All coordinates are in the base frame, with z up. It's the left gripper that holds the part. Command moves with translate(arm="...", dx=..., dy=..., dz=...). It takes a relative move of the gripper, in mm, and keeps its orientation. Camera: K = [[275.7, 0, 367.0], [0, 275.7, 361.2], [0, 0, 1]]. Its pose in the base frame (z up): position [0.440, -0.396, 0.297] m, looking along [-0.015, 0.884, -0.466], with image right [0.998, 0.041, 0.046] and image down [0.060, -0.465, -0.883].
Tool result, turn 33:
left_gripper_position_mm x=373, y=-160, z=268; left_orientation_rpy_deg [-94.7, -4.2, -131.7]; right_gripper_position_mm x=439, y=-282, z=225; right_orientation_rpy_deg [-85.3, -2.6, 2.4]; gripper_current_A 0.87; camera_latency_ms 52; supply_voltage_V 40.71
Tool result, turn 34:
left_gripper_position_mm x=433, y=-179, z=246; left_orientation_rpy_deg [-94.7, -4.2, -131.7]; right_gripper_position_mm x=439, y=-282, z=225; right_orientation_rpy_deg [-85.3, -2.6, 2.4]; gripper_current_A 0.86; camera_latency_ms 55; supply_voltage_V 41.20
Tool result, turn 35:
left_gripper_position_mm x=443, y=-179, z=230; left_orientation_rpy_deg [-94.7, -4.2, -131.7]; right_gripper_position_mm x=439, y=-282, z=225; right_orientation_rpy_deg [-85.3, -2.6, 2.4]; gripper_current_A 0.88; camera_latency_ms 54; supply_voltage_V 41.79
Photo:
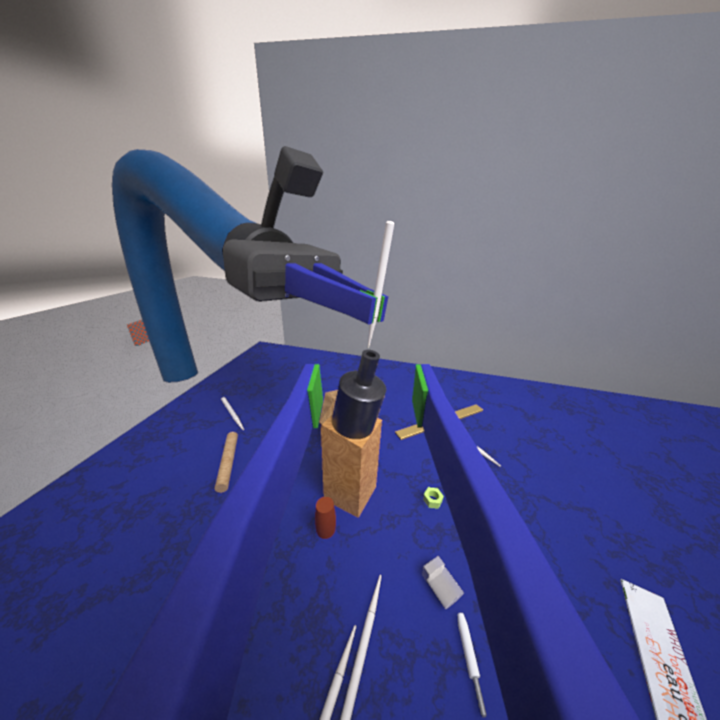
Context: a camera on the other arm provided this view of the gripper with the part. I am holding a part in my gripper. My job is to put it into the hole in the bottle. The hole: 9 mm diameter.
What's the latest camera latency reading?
54 ms
